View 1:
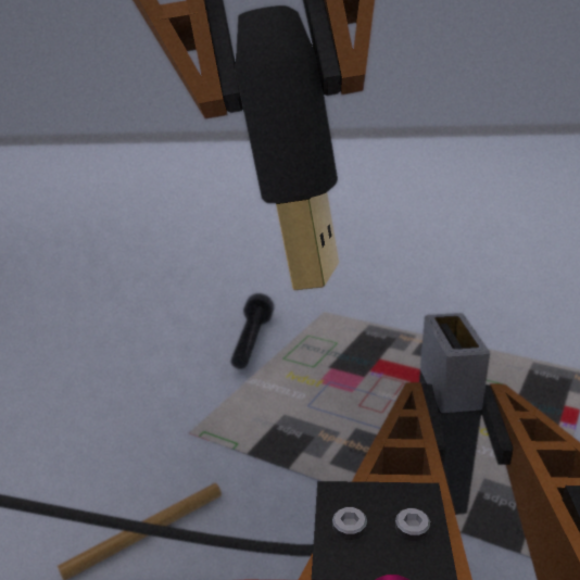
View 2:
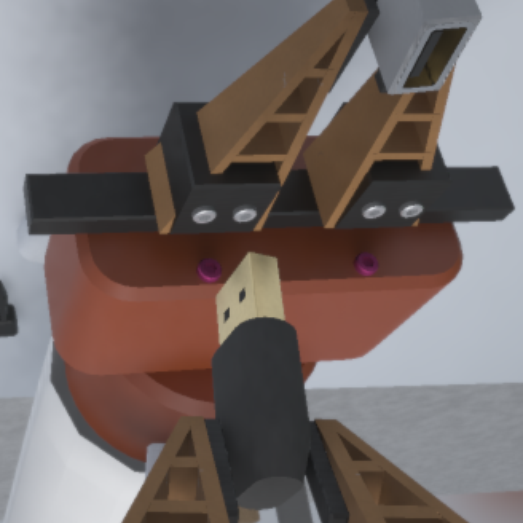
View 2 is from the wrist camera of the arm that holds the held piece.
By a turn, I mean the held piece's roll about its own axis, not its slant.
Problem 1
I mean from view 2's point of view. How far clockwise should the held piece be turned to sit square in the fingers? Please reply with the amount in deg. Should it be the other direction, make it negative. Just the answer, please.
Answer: -17
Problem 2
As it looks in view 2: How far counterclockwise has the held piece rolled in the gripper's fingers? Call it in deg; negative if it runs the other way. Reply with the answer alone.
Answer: -17
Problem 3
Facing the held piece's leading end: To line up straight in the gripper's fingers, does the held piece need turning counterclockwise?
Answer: no
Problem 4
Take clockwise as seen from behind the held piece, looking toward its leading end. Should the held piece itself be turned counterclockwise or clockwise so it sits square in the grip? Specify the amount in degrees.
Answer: counterclockwise, 17°
